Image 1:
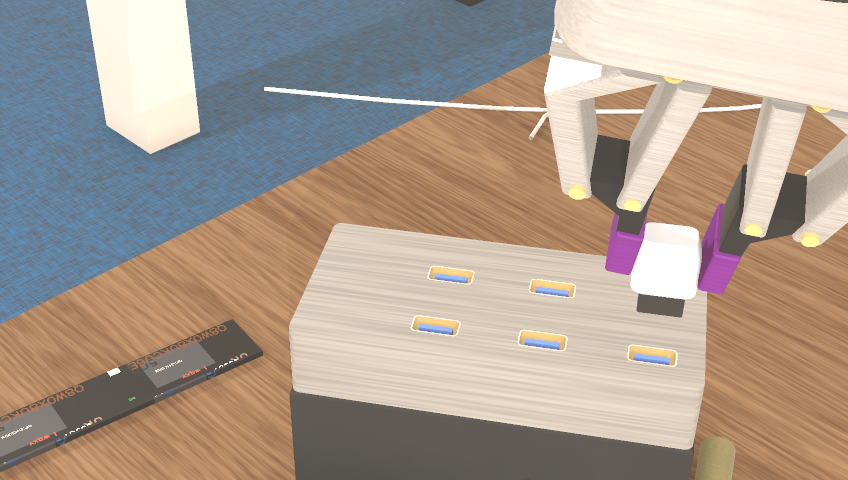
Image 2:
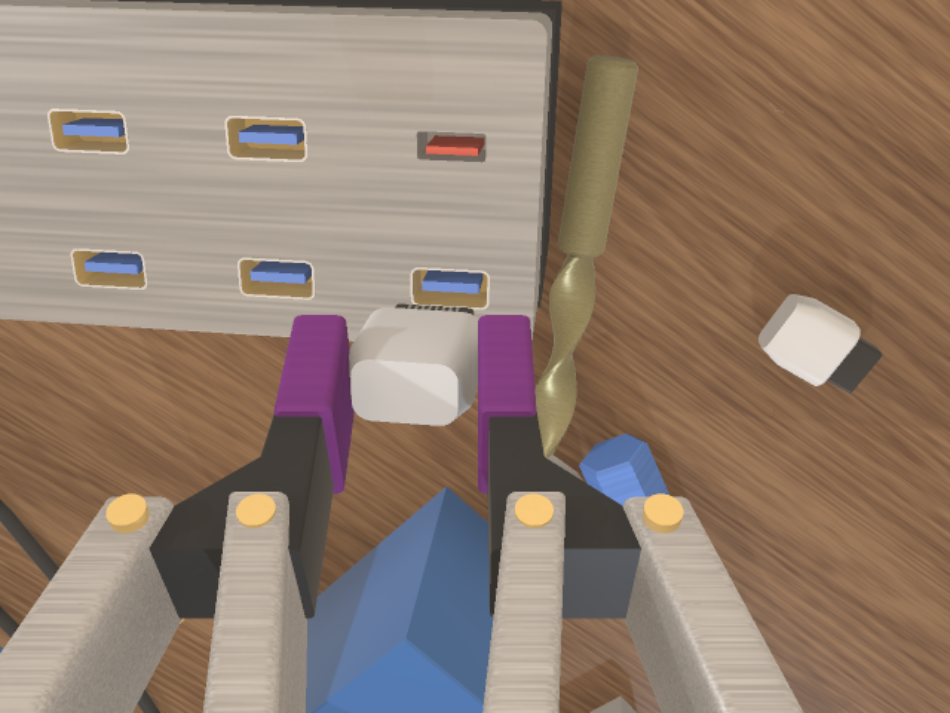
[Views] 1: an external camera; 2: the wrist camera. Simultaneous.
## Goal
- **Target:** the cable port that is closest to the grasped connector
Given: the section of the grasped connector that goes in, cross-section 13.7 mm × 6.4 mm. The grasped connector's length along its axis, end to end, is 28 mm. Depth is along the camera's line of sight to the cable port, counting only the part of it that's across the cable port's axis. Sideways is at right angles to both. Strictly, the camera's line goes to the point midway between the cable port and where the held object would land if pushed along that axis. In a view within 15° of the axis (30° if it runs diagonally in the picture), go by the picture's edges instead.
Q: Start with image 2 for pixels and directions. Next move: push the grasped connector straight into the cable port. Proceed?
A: Yes. It's lined up and straight, so guide it straight in.
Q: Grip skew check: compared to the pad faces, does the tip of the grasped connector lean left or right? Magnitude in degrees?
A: Right, 7 degrees
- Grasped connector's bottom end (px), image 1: [659, 308]
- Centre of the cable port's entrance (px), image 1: [652, 355]
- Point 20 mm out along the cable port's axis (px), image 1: [660, 305]
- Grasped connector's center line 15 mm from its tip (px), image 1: [665, 269]
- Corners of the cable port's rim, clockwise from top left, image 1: [629, 345], [676, 351], [675, 366], [628, 359]
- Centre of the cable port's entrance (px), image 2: [449, 288]
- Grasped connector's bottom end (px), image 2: [434, 322]
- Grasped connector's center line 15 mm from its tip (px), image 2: [419, 357]
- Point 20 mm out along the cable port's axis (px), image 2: [433, 326]
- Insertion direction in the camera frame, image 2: [0.11, -0.40, 0.91]
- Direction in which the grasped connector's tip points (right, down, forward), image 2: [0.12, -0.40, 0.91]
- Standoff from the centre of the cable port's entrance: 19 mm
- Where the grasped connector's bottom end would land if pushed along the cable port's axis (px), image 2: [449, 287]
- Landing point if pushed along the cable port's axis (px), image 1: [652, 355]
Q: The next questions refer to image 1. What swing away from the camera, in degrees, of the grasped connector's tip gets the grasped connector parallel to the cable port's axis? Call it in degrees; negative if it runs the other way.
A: 0
